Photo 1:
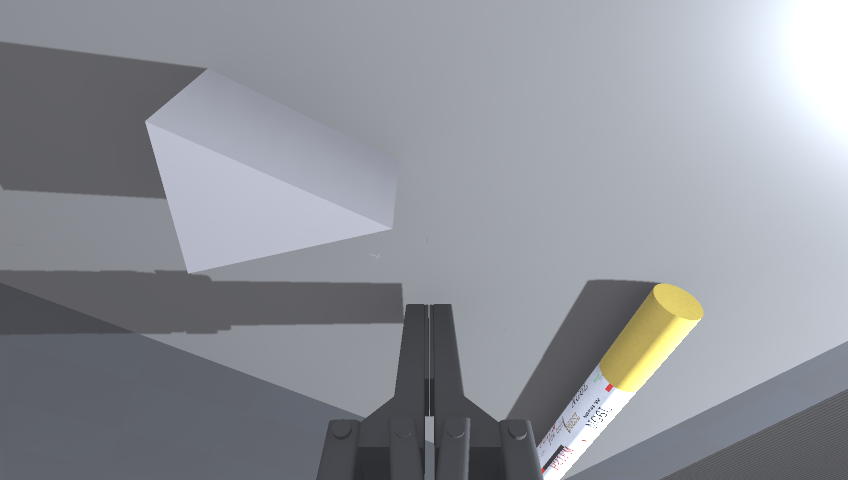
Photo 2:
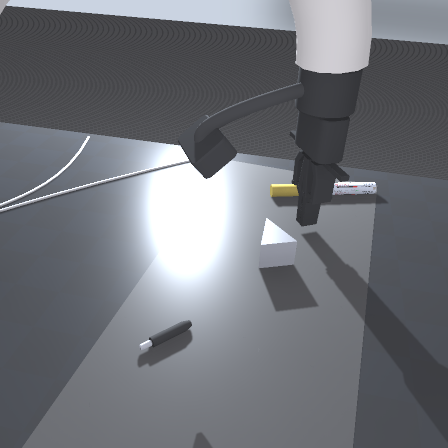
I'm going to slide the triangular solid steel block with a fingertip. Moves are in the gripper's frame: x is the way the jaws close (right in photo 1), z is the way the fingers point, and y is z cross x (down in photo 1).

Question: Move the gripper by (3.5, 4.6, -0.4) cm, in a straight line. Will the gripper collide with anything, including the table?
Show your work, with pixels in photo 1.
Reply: Path of the gripper's tip: (429, 324) to (519, 410)
Height above the table: 0.9 cm to 1.4 cm
Nothing is in the way.
Answer: No
